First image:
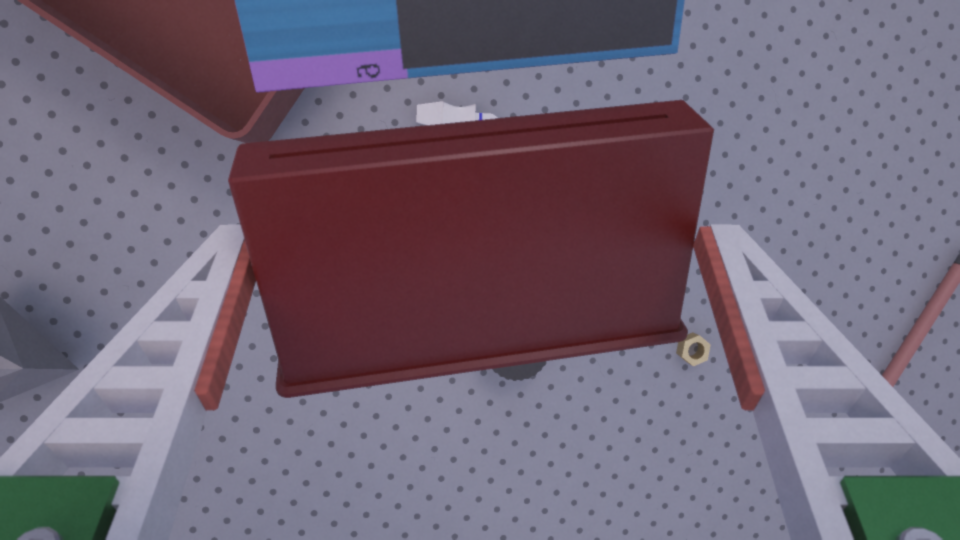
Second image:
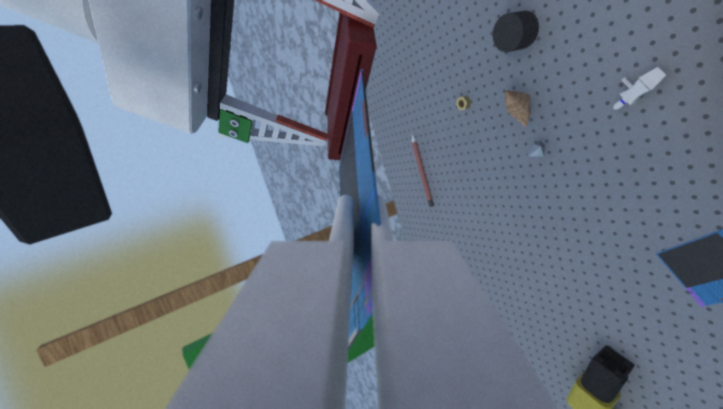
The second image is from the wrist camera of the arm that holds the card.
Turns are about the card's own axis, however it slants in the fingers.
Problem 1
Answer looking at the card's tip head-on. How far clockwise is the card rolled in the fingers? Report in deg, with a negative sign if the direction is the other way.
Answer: -12
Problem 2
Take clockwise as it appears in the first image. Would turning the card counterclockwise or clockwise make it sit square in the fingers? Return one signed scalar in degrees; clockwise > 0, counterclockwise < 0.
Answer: -12
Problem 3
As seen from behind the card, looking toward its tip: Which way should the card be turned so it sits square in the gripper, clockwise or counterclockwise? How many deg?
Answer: 12° counterclockwise
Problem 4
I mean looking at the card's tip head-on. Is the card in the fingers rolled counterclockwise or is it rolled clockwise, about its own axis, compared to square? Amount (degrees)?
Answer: 12° counterclockwise
